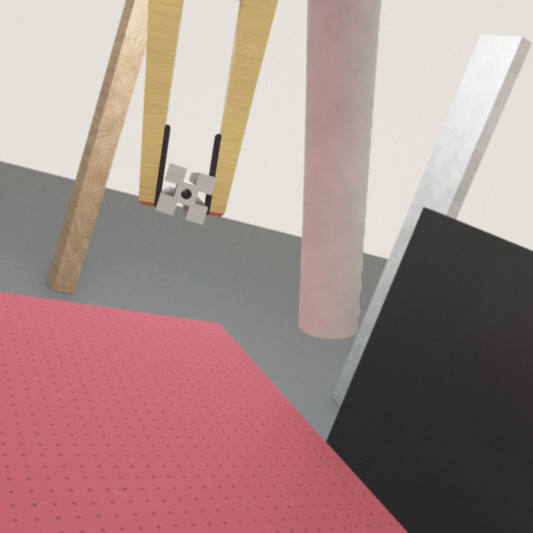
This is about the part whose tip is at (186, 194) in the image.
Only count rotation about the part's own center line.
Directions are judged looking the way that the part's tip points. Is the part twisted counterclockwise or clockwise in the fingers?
Counterclockwise

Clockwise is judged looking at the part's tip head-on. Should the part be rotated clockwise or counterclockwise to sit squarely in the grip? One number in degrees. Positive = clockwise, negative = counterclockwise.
-9
